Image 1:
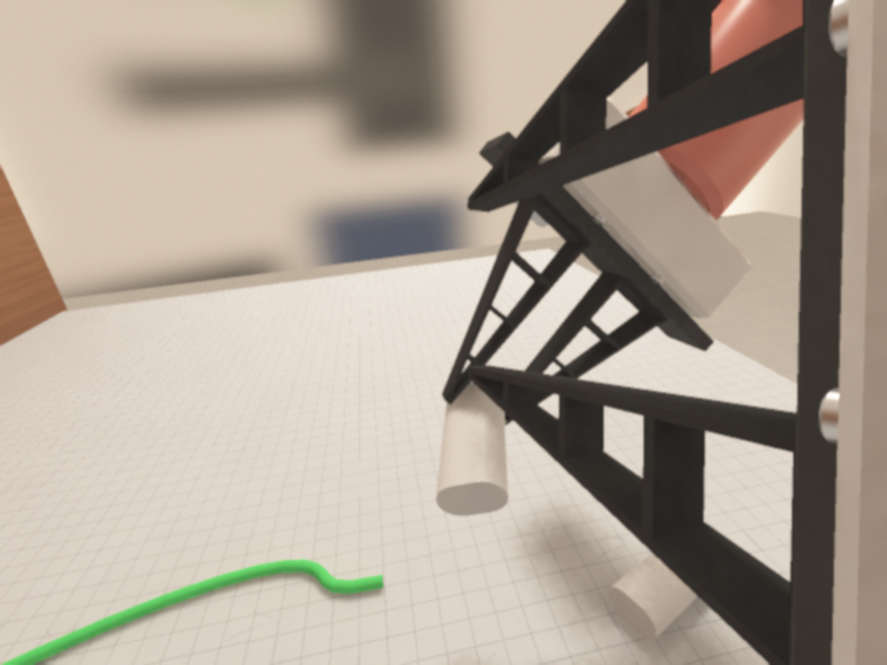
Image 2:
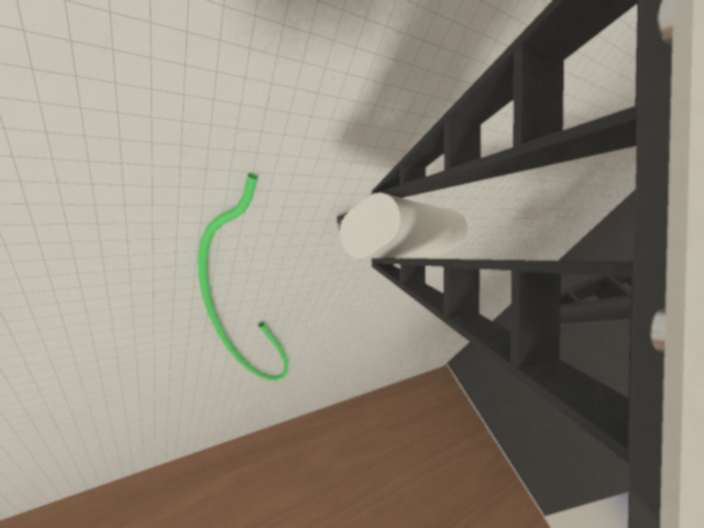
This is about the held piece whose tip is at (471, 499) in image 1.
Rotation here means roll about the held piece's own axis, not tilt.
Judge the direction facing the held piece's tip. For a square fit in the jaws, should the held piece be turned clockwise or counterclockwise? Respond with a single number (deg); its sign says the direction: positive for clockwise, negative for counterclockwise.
-28
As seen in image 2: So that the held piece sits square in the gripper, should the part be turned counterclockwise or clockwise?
clockwise
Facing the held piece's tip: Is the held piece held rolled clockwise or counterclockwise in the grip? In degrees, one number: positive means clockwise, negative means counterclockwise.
28
